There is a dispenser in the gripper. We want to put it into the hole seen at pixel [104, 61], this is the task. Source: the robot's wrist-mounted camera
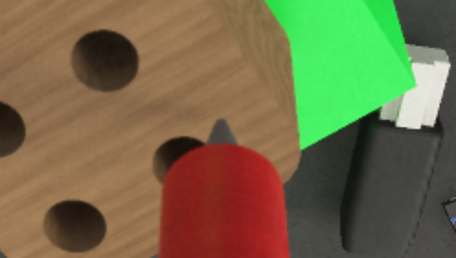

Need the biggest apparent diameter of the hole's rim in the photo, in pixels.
69 px

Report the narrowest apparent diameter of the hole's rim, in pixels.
61 px

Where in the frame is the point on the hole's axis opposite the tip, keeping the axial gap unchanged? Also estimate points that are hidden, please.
[103, 69]

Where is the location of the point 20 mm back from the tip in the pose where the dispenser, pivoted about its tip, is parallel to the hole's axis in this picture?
[220, 198]

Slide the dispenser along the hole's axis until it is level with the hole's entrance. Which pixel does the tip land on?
[221, 115]

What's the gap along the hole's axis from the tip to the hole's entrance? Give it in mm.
2.6 mm

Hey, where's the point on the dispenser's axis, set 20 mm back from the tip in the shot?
[222, 206]

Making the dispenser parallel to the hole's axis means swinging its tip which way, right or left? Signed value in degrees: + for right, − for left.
1.4

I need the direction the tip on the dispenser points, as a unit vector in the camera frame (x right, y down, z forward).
[-0.02, -0.57, 0.82]

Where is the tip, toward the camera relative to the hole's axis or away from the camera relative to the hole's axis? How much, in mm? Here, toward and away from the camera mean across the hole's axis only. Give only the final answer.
Away, 6.7 mm

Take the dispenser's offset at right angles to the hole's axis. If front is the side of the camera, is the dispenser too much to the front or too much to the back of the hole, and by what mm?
Too much to the back, 6.7 mm.

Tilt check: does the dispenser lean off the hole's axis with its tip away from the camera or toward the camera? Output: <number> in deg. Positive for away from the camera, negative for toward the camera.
-3.4

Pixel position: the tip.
[221, 124]

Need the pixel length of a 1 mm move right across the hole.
7.1
